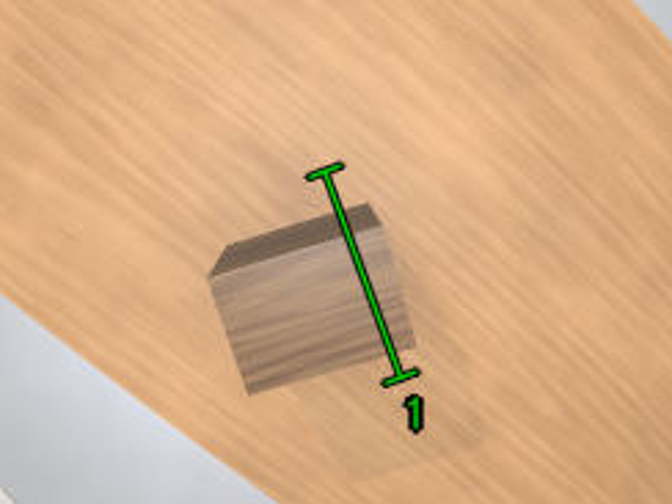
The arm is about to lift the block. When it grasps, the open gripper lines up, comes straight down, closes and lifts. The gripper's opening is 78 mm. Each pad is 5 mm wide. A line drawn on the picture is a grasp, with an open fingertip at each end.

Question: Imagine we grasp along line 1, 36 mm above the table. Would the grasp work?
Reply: Yes
